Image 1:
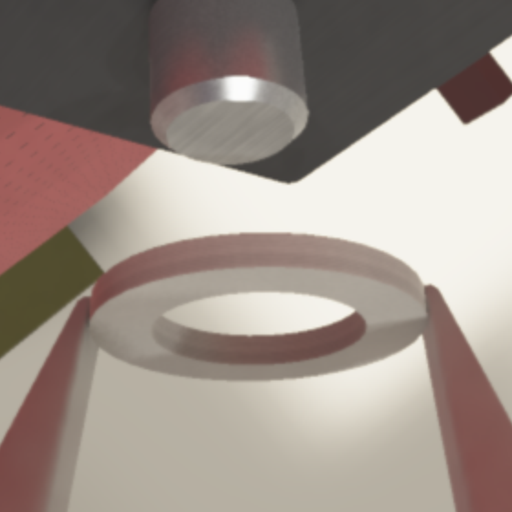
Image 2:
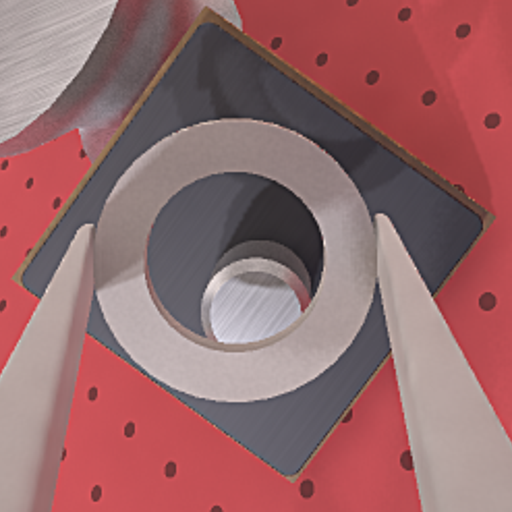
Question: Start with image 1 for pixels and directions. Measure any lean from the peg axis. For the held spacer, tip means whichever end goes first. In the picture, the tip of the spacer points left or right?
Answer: right
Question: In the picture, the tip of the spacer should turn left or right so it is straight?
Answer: left
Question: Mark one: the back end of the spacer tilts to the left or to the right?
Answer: left
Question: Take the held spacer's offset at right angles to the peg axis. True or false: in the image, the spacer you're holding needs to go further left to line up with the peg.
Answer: True
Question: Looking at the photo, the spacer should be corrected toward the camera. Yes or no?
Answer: Yes
